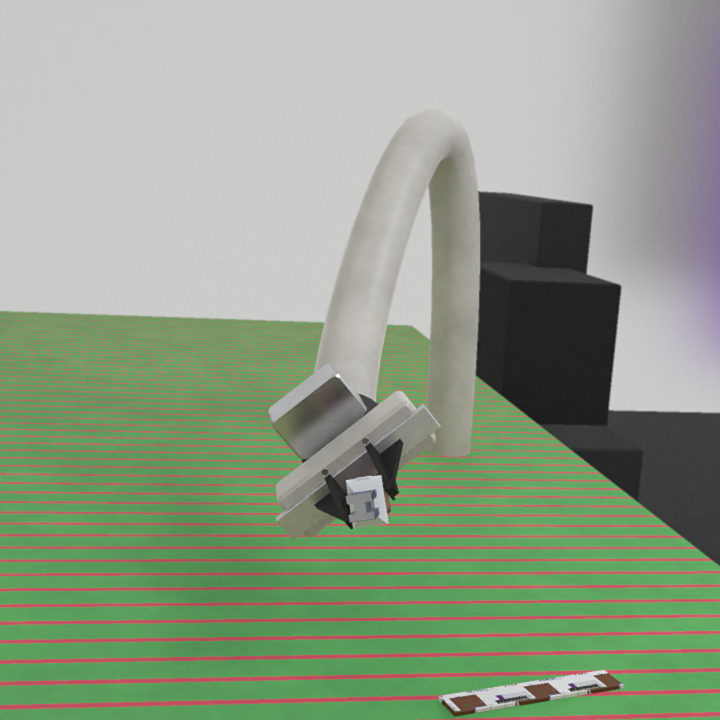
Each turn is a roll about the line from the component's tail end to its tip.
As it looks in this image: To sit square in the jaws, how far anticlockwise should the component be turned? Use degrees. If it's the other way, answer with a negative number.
29.1
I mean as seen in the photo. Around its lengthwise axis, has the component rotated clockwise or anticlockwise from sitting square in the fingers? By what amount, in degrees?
29.1 degrees clockwise
